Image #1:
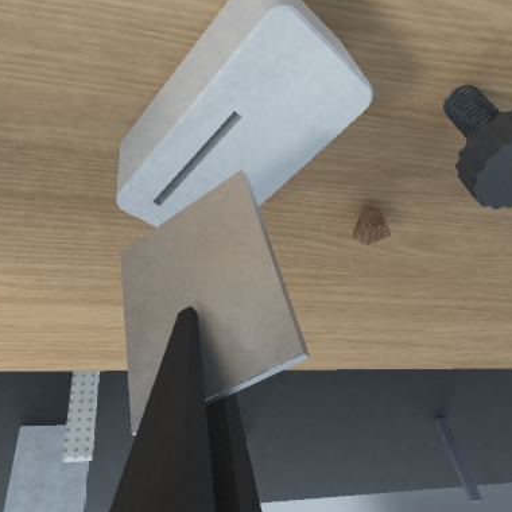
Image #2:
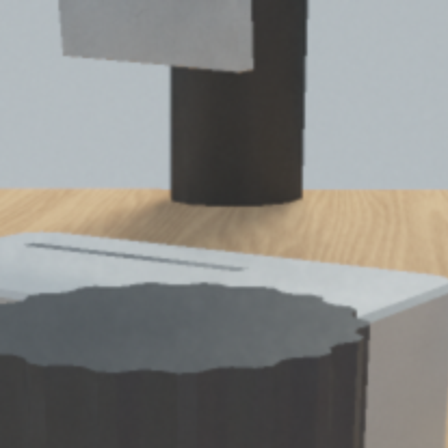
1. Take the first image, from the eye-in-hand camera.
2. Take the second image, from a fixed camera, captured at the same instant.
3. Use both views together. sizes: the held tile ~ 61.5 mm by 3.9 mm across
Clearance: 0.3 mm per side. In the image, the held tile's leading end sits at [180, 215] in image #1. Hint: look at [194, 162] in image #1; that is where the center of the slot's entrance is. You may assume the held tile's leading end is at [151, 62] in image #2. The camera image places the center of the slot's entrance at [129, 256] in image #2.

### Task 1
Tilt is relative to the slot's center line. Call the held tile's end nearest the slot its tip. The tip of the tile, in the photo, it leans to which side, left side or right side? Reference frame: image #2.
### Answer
right
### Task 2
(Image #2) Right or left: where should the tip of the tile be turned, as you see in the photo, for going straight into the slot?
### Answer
left
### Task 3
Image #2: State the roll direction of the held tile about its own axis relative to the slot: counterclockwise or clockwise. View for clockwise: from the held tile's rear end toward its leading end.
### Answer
clockwise
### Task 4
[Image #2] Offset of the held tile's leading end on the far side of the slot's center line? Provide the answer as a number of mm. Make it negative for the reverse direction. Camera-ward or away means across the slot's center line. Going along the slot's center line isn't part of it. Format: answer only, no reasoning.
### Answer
8.2
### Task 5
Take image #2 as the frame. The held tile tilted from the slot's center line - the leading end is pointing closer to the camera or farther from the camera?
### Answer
farther
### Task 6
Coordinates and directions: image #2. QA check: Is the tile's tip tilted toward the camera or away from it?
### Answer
The tip is tilted 5° away from the camera.
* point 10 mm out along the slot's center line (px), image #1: [195, 175]
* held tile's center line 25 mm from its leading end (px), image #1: [189, 265]
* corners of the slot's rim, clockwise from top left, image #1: [234, 111], [242, 116], [159, 206], [152, 202]
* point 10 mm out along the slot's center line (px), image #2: [128, 212]
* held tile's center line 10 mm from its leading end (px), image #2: [148, 15]
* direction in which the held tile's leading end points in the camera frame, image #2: [0.07, 0.90, 0.43]
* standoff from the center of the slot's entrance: 41.9 mm
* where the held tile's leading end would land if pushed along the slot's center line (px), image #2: [153, 249]
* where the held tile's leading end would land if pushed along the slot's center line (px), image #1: [175, 152]
